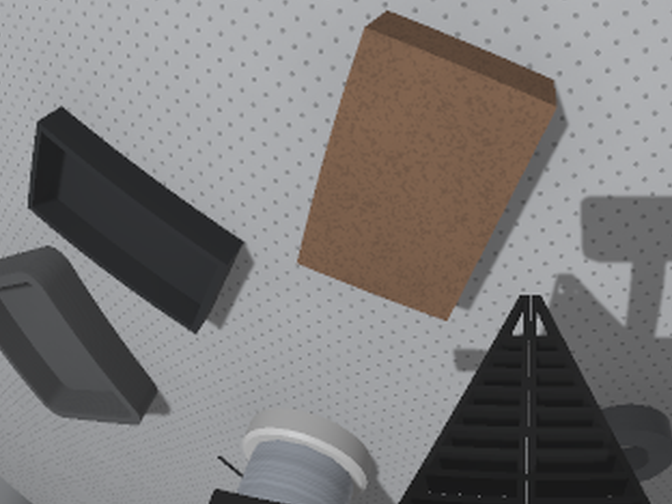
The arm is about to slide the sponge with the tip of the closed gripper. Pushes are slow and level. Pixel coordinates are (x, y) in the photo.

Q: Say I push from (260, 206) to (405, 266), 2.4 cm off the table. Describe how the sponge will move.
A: It slides, and turns counterclockwise by about 35° (seen from above).
